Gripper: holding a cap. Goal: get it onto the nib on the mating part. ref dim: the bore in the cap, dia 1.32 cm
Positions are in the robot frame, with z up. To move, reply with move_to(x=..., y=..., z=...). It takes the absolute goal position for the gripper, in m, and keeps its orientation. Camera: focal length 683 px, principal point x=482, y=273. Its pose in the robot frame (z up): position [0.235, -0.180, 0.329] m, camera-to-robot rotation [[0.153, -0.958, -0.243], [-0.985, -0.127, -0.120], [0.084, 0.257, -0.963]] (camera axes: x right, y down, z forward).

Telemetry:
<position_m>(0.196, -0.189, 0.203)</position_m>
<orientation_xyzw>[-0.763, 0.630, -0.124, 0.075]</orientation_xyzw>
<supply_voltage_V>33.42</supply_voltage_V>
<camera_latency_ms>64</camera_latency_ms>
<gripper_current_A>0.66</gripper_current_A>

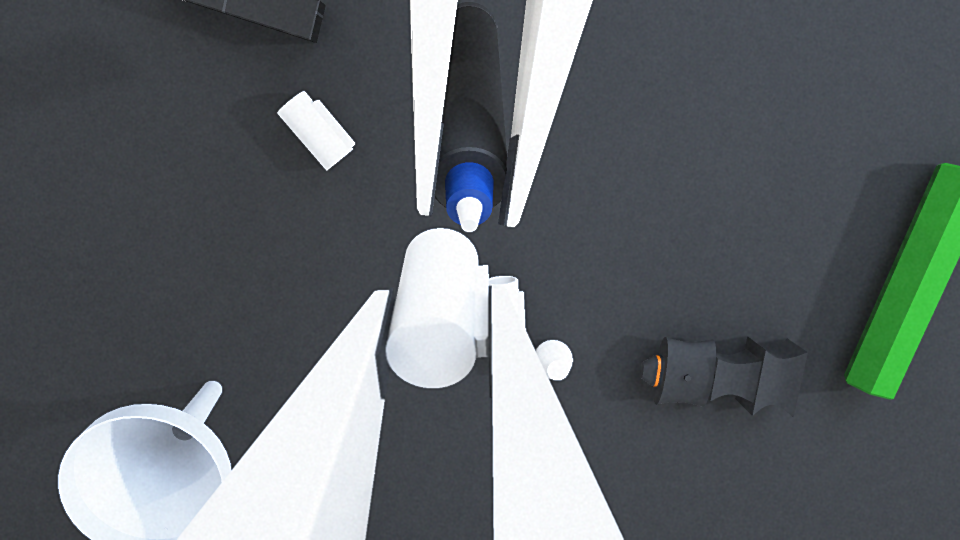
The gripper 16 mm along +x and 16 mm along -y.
move_to(x=0.212, y=-0.205, z=0.203)
